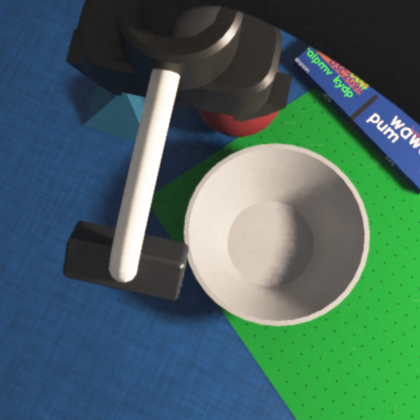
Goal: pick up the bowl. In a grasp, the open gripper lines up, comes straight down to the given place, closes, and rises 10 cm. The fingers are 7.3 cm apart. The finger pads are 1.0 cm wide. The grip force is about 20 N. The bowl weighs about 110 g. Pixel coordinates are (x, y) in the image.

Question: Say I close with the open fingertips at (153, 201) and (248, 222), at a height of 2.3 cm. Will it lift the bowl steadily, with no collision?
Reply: No.
